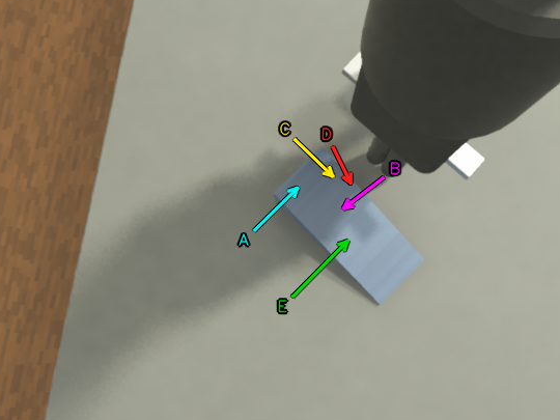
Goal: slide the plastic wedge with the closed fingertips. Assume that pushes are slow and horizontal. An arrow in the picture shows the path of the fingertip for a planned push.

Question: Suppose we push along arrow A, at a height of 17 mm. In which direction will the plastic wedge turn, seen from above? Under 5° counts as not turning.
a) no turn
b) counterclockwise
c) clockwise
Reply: c
